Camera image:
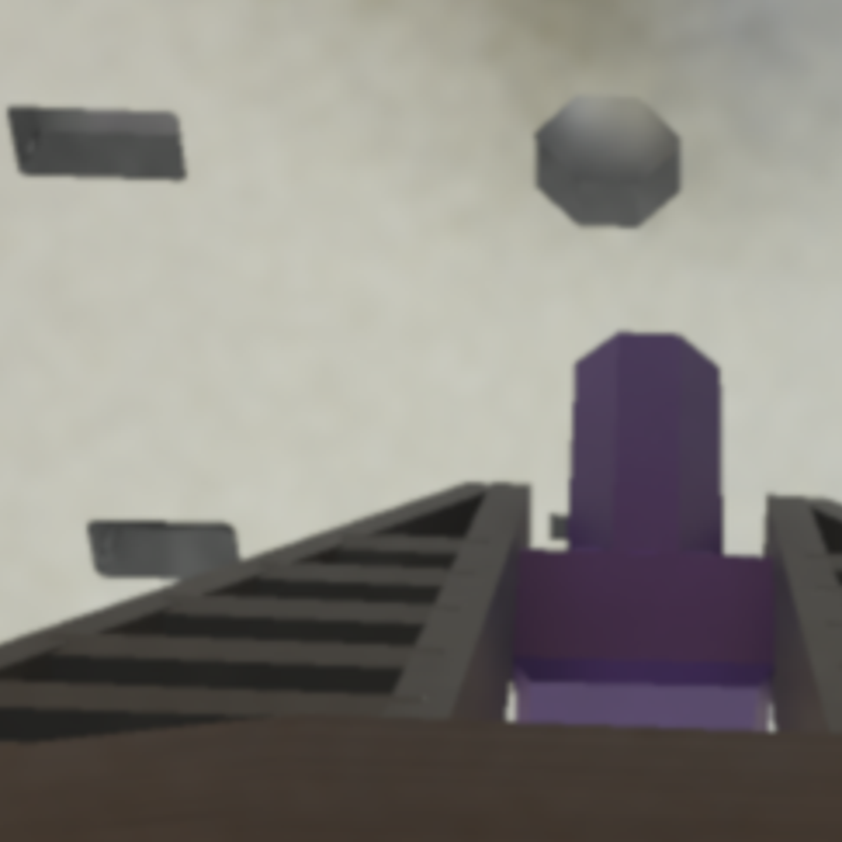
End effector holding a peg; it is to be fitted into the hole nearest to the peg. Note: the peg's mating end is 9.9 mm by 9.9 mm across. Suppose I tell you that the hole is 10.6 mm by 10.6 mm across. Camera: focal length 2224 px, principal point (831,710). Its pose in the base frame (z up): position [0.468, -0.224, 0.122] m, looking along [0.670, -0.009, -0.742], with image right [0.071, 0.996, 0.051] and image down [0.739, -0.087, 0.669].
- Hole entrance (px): (608,163)
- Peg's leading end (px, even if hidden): (647,381)
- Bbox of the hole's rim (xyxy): [534, 94, 681, 228]
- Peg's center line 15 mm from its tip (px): (644,541)
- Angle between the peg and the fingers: 28°
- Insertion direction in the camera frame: [-0.05, -0.67, 0.74]
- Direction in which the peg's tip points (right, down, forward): [-0.04, -0.78, 0.63]
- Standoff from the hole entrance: 20 mm
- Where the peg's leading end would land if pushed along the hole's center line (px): (650,234)
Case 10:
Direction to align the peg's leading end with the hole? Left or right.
Left
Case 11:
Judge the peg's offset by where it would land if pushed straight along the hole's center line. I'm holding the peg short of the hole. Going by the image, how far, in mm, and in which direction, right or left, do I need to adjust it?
3 mm, left
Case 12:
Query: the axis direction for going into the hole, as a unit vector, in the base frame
[0.00, 0.00, -1.00]
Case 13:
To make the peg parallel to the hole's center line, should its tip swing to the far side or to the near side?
Far side
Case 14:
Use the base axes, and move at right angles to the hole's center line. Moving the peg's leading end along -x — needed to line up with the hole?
Yes
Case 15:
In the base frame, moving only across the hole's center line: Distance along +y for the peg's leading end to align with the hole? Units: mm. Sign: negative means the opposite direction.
-2
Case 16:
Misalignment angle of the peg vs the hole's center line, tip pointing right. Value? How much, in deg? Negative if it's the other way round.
0
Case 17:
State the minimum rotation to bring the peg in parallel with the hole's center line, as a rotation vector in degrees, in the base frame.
[-1, -9, 0]
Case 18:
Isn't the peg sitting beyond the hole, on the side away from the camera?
Yes
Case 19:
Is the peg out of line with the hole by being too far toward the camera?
No
